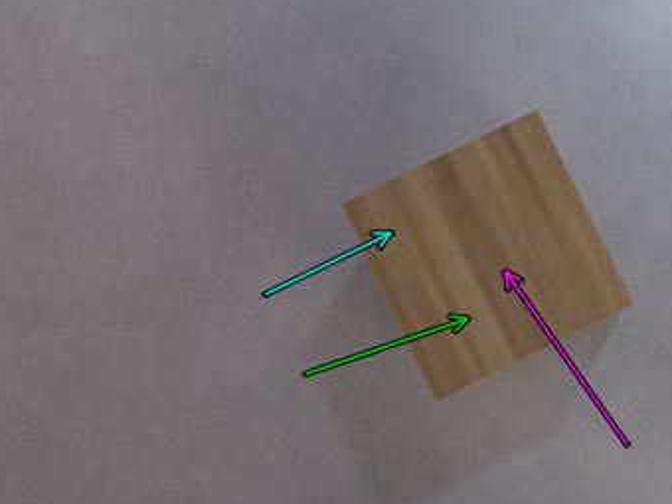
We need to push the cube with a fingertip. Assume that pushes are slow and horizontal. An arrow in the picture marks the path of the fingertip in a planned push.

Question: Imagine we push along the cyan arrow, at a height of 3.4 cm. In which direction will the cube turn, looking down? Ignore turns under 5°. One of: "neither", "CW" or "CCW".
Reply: CW
